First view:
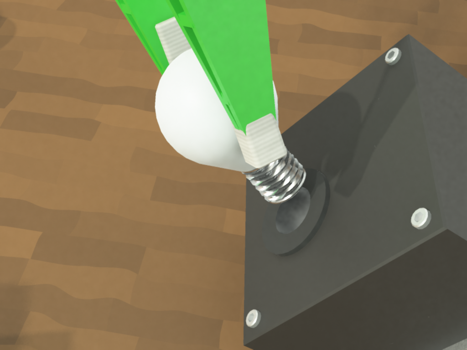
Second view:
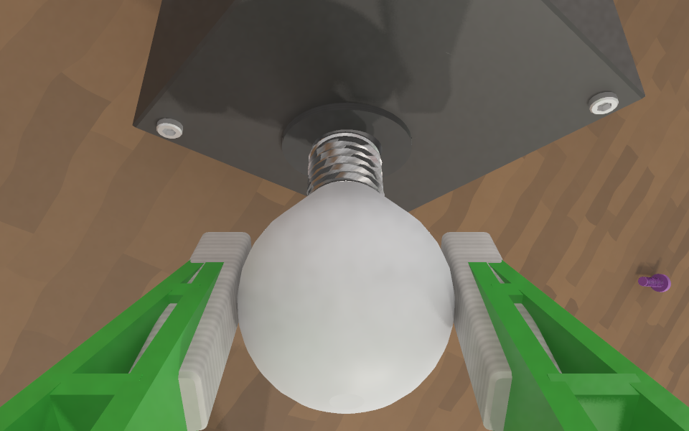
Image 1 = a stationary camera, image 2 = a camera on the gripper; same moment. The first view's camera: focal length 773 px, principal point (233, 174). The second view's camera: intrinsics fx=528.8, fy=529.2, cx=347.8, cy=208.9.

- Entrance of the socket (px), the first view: (292, 210)
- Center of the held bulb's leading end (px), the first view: (287, 186)
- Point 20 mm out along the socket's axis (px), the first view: (237, 179)
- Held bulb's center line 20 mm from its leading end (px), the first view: (244, 137)
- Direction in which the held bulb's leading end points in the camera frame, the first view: [0.60, 0.66, 0.46]
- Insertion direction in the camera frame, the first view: [0.77, 0.43, 0.46]
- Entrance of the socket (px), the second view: (346, 150)
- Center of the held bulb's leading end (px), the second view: (345, 158)
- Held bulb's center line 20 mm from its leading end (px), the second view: (345, 237)
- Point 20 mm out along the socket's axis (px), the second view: (346, 240)
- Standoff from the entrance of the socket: 5 mm
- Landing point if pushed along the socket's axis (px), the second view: (345, 135)
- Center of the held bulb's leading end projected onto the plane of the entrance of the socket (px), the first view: (301, 194)
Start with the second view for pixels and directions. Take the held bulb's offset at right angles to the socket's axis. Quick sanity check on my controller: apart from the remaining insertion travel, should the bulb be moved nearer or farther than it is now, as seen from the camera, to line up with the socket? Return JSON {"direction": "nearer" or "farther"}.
{"direction": "farther"}
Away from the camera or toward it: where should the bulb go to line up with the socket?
Away from it
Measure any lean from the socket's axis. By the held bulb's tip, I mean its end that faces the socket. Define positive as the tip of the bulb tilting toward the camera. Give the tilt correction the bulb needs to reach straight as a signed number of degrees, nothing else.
17
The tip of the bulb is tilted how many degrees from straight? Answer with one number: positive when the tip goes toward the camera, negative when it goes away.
-17°
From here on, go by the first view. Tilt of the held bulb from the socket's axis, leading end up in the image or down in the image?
Down
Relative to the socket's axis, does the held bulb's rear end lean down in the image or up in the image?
Up
